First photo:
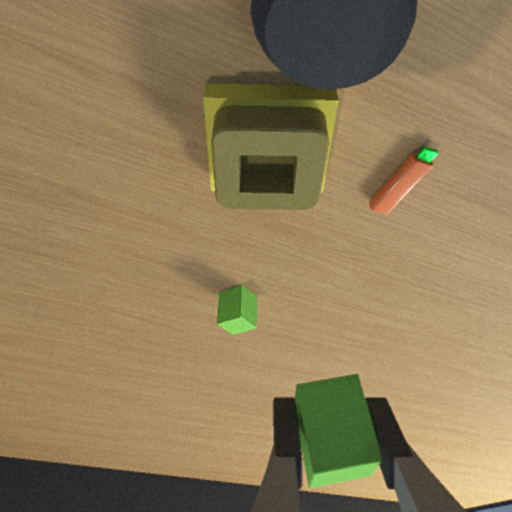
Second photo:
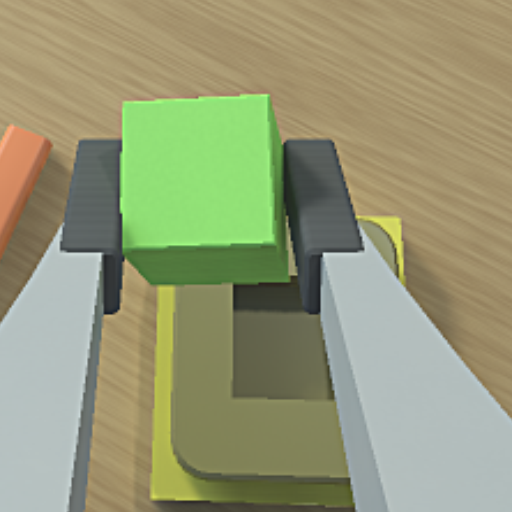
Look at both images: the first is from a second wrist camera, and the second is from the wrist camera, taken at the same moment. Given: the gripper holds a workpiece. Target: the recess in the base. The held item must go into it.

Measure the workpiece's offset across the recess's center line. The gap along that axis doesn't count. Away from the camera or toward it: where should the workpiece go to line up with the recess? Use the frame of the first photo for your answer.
Toward it

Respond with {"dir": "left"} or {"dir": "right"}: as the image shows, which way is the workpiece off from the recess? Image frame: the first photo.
{"dir": "right"}

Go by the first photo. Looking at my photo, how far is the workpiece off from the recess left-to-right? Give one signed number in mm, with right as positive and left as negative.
+17.8 mm

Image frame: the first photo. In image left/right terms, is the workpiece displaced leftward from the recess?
No

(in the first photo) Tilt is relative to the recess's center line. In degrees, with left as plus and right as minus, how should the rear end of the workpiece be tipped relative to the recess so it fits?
+9°

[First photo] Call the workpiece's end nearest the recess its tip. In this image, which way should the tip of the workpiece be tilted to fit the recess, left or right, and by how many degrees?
Right, 9 degrees
